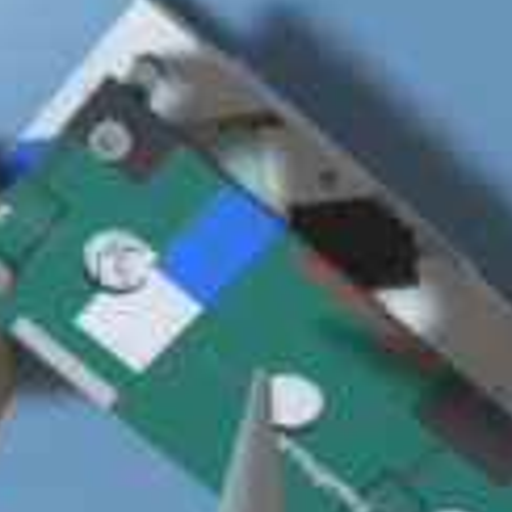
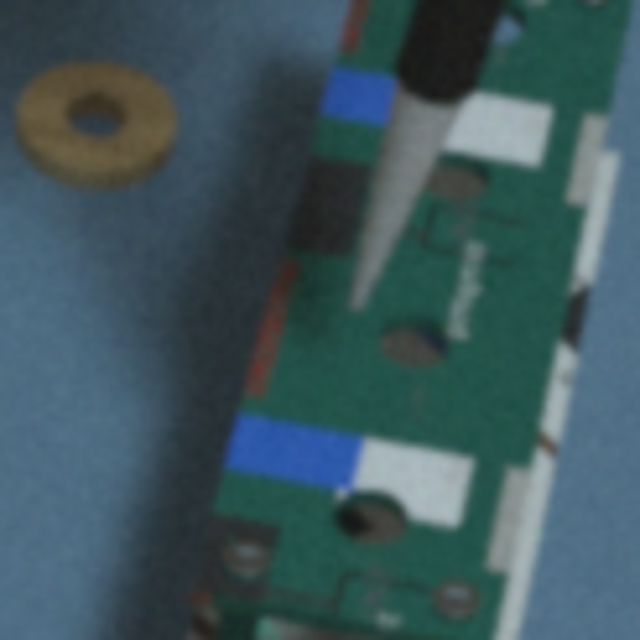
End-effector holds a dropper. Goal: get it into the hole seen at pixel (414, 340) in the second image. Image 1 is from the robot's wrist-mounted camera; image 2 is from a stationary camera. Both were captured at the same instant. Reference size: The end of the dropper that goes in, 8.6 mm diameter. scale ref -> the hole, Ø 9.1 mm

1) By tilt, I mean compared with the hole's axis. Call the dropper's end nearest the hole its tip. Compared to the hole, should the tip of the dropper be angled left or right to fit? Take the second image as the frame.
Right.

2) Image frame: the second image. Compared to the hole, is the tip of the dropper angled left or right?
Left.

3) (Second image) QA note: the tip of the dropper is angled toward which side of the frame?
Left

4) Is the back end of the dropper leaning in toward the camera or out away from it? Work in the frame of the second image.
away

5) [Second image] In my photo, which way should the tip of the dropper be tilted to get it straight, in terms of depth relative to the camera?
Away from the camera

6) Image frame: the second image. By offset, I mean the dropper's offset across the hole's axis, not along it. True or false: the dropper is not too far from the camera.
True

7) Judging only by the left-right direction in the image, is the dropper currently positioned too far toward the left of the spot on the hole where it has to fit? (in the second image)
Yes

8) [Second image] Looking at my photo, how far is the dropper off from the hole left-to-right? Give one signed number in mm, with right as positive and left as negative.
-7.8 mm
